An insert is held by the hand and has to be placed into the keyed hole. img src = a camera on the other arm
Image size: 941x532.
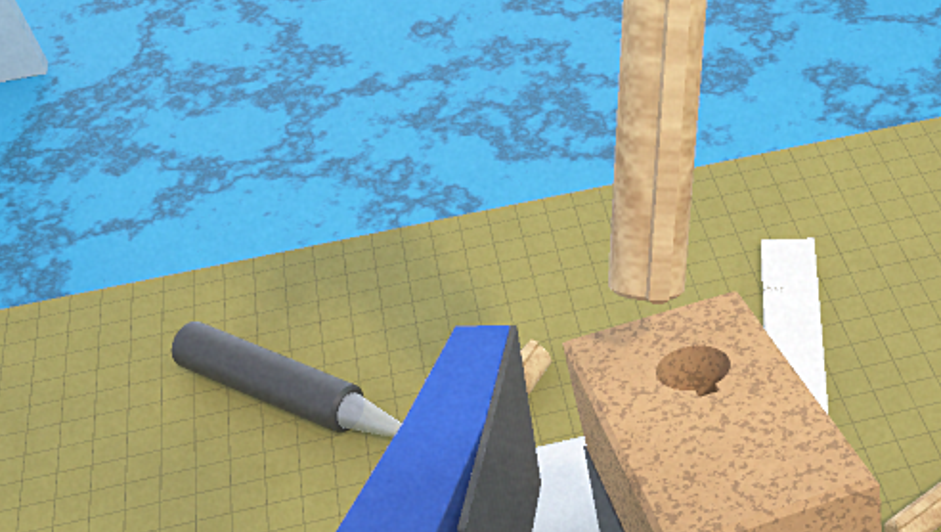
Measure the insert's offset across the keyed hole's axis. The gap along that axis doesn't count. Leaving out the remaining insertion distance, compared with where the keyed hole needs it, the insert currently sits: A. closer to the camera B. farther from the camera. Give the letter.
A
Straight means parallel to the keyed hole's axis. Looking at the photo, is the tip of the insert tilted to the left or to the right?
To the left.
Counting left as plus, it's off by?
4.1 mm
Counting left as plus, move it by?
-4.1 mm
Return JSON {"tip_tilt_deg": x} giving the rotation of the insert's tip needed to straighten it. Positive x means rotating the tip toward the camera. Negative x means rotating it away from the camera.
{"tip_tilt_deg": -17}
